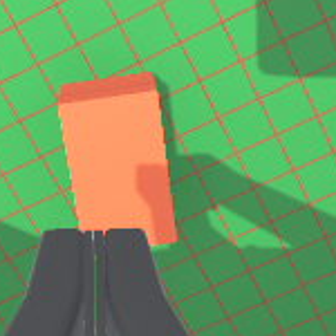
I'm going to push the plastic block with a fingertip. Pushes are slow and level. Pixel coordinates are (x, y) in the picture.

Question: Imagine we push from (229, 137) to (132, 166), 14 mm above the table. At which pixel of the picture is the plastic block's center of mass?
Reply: (118, 162)

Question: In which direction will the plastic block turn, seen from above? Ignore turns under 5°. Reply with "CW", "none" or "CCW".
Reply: none
